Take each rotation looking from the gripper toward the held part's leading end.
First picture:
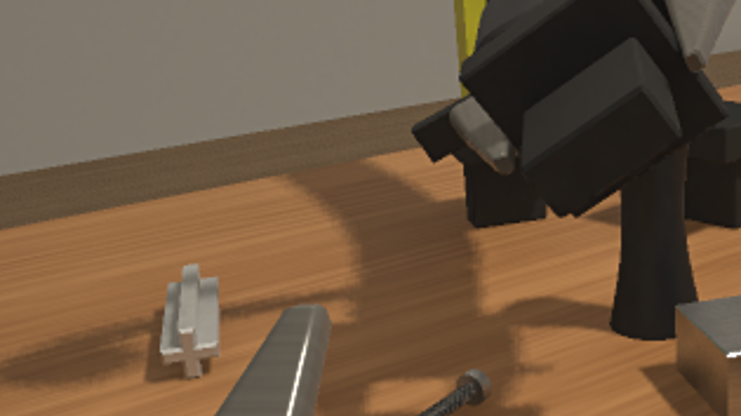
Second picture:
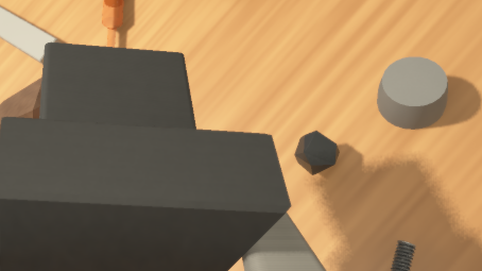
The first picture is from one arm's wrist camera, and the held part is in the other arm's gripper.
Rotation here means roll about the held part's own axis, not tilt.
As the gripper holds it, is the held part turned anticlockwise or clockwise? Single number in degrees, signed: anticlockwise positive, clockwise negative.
-7
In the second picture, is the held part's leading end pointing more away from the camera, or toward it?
away
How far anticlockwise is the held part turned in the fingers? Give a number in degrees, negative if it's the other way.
-7
